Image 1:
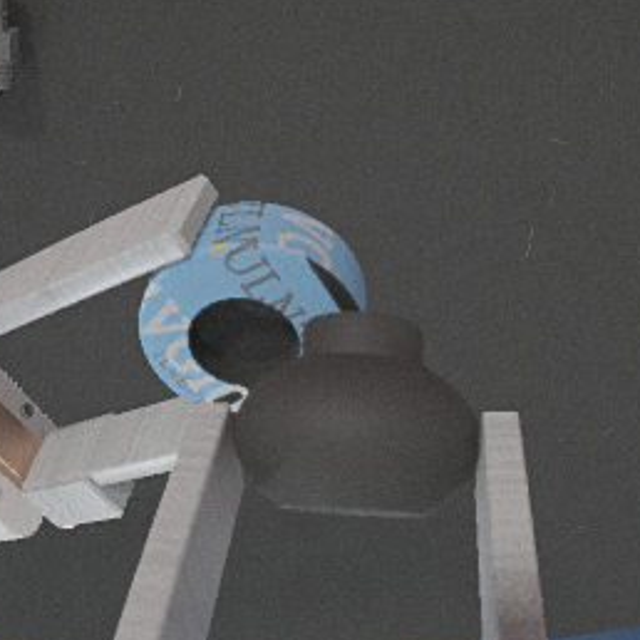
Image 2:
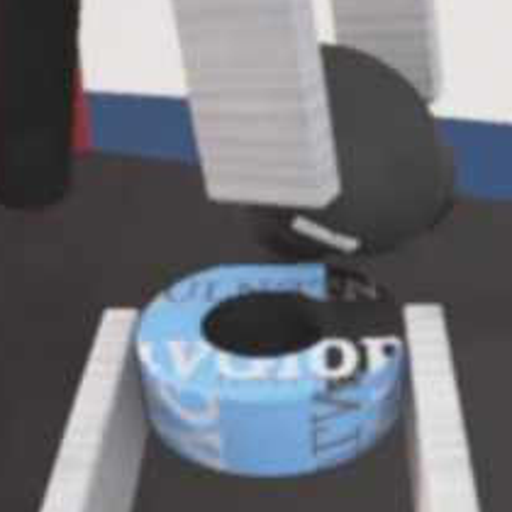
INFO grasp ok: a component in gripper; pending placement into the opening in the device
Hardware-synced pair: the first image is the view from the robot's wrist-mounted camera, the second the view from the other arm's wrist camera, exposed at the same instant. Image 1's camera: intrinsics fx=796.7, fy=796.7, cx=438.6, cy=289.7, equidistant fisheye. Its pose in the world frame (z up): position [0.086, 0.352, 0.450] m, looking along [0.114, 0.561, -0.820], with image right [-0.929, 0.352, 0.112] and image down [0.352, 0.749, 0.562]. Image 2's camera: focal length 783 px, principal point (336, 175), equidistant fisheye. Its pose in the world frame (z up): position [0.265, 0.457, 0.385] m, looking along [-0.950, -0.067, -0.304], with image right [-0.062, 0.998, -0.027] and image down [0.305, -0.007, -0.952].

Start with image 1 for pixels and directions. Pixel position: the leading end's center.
(364, 328)
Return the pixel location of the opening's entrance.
(243, 344)
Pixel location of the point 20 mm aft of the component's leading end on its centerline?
(357, 434)
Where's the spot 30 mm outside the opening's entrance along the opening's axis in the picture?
(225, 451)
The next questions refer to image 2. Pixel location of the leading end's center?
(286, 217)
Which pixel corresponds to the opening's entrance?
(267, 321)
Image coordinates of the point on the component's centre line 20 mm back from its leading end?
(332, 150)
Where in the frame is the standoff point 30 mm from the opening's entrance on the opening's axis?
(256, 158)
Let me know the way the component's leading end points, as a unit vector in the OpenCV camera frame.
[-0.47, 0.66, 0.59]
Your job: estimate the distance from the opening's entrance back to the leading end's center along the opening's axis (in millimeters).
8.2
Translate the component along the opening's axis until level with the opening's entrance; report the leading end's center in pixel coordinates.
(288, 254)
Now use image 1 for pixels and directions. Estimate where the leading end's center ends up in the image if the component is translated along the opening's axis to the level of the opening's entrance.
(364, 303)
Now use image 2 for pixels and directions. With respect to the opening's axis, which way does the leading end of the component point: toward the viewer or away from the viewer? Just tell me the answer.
Away
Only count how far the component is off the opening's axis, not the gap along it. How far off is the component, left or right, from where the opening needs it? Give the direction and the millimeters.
4.7 mm right
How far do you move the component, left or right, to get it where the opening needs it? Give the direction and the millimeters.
4.7 mm left
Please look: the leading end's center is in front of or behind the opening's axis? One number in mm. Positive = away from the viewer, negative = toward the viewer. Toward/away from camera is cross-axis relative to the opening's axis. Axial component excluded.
+26.6
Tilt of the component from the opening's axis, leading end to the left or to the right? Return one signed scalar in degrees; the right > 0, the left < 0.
-27
